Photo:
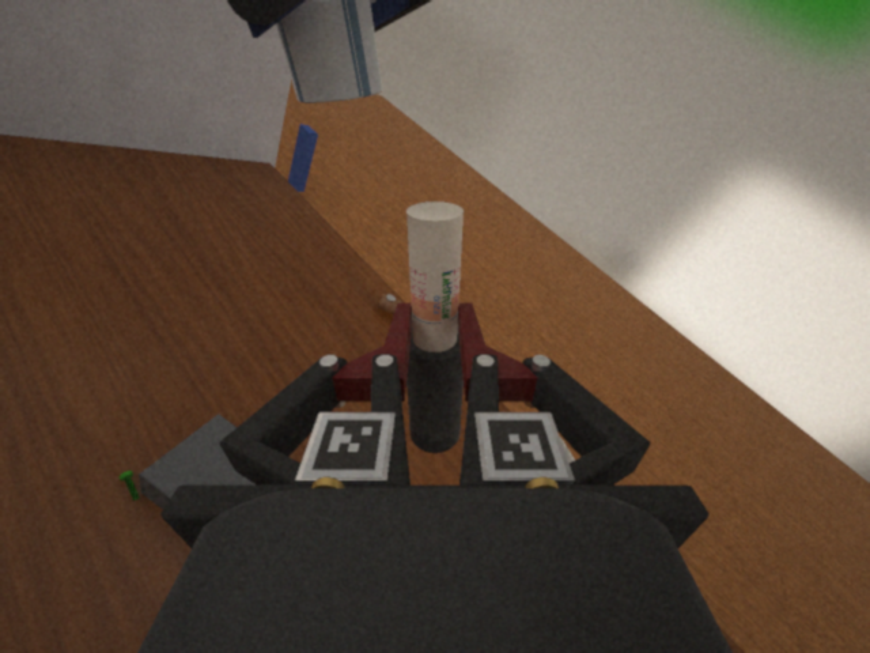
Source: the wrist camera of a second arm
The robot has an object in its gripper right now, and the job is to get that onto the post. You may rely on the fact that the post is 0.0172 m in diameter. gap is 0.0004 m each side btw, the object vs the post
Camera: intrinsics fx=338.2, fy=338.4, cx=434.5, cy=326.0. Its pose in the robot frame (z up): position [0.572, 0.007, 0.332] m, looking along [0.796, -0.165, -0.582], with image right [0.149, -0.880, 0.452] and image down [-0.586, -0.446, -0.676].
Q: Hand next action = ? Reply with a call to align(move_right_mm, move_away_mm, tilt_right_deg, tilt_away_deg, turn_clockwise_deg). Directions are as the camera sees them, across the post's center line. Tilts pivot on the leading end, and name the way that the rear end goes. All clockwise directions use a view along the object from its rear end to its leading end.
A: align(23.6, -3.5, 5, 3, 0)
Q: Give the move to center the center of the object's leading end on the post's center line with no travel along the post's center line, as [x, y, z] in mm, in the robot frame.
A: [2.8, -21.1, 10.8]
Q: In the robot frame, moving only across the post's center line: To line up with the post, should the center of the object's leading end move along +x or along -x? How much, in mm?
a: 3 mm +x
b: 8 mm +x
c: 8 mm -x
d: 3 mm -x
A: a
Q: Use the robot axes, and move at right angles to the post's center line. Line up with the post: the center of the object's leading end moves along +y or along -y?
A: -y
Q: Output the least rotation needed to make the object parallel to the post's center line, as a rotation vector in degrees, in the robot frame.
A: [4, 4, -2]
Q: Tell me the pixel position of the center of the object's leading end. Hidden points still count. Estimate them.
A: x=341, y=95
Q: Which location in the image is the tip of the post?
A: x=435, y=210
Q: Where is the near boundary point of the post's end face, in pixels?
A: x=438, y=220
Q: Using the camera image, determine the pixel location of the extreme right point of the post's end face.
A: x=462, y=209
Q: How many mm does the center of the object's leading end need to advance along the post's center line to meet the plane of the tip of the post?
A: 29 mm
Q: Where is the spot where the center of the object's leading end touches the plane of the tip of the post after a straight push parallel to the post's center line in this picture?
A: x=357, y=209
